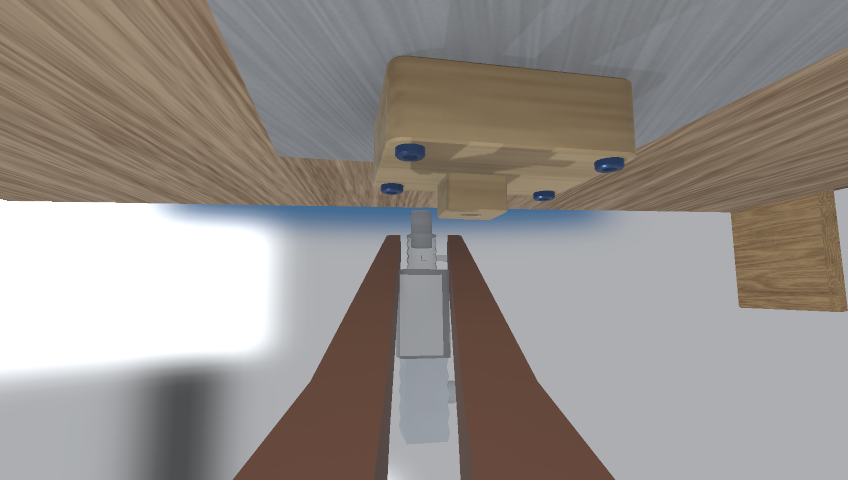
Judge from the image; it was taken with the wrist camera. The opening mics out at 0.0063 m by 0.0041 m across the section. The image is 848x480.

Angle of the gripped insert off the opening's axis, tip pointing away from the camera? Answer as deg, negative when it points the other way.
4.8
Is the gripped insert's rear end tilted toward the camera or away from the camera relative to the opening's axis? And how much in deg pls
4.8° toward
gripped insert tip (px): [421, 211]
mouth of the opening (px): [471, 215]
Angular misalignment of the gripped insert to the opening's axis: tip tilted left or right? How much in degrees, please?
0.9° left
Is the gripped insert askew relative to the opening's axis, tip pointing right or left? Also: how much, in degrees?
0.9° left
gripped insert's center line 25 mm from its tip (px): [422, 307]
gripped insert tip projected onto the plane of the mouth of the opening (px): [421, 209]
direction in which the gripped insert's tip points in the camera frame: [-0.01, -0.98, 0.20]
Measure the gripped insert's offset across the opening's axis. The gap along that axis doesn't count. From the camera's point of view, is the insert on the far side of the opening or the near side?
The near side
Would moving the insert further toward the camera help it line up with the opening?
No
